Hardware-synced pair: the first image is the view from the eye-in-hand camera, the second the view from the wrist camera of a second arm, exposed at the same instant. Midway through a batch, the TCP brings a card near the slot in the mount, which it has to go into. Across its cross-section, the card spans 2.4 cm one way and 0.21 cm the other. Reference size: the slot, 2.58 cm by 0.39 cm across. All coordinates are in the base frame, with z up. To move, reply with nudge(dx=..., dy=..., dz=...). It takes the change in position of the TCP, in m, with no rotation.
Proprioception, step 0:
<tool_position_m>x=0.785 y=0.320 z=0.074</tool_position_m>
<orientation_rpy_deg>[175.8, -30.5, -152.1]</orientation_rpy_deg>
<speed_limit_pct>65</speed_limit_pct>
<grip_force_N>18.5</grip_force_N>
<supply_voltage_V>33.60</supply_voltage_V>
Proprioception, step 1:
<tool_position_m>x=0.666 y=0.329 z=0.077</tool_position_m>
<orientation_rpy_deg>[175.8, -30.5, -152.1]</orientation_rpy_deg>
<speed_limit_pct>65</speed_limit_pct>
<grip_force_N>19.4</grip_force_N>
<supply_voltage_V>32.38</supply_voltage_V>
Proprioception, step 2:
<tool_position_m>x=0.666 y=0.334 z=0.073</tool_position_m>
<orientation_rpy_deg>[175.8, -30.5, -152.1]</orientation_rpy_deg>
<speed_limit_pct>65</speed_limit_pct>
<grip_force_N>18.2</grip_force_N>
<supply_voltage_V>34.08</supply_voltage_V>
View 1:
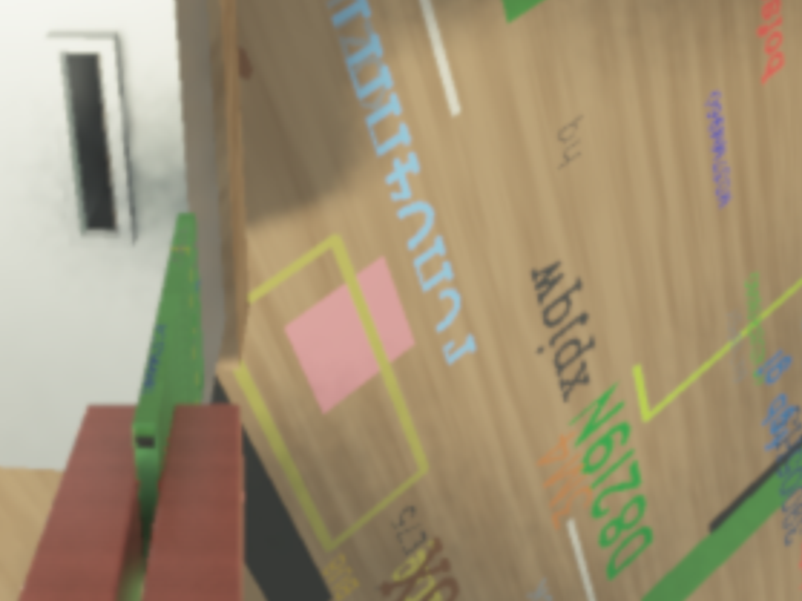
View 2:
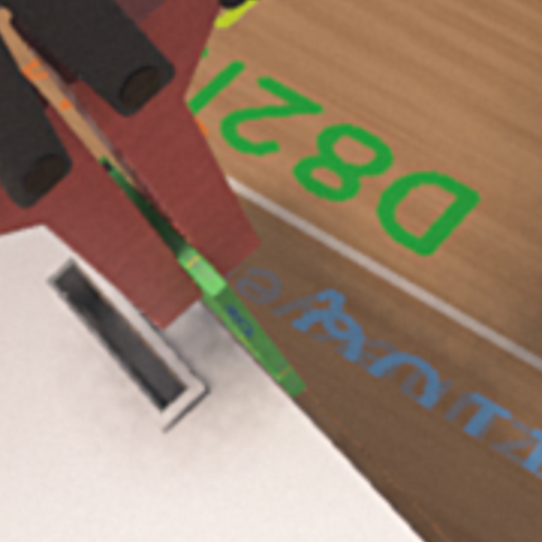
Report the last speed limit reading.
65%
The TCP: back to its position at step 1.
nudge(dx=0.000, dy=-0.005, dz=0.004)
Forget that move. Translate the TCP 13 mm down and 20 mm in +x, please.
nudge(dx=0.020, dy=0.000, dz=-0.013)
